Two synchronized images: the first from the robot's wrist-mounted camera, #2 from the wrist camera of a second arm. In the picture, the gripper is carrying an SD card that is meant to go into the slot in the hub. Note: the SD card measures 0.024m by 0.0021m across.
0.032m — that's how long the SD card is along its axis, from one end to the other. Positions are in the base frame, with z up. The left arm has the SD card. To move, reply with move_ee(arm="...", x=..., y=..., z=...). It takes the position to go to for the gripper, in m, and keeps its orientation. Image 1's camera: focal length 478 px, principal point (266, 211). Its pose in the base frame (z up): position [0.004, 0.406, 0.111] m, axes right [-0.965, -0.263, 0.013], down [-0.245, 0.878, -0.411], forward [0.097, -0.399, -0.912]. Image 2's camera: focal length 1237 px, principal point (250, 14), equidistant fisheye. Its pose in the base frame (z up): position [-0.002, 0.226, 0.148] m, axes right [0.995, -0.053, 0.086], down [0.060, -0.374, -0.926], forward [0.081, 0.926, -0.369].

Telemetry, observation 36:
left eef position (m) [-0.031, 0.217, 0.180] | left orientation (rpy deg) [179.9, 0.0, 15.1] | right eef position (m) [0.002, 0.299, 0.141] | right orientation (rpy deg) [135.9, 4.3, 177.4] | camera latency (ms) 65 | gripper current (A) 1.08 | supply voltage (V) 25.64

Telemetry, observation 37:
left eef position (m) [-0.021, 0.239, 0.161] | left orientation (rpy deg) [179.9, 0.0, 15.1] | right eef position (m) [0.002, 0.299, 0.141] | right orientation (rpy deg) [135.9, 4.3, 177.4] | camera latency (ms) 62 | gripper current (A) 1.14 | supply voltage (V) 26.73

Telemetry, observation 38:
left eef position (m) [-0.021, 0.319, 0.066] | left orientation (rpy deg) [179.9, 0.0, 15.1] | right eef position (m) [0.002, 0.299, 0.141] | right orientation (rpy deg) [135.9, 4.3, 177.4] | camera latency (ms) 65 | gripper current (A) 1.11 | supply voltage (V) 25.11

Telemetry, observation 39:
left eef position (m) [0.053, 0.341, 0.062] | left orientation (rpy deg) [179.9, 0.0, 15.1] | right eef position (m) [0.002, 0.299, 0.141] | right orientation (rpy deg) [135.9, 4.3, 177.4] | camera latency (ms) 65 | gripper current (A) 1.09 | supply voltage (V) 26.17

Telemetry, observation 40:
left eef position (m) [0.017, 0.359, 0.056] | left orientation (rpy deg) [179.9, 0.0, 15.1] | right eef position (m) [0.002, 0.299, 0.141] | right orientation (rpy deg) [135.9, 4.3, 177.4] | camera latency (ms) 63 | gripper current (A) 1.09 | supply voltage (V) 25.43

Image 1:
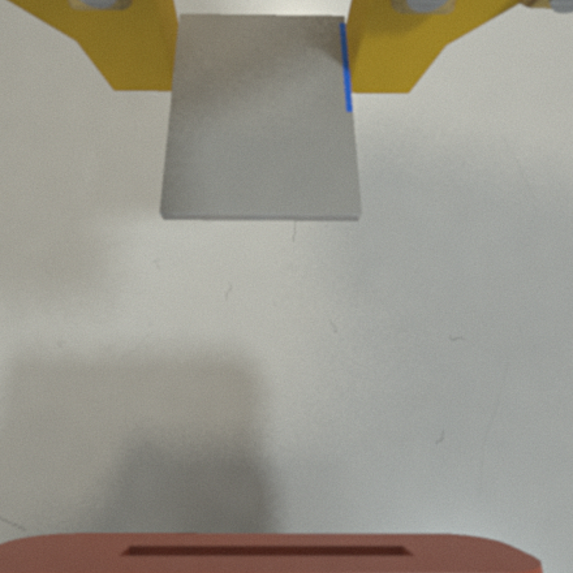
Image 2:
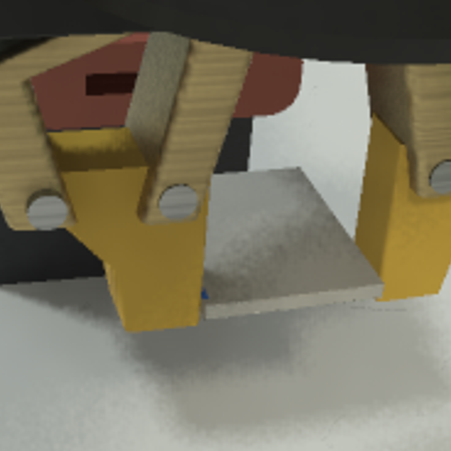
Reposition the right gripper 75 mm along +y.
move_ee(arm="right", x=0.002, y=0.374, z=0.141)

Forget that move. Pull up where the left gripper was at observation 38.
[-0.021, 0.319, 0.066]
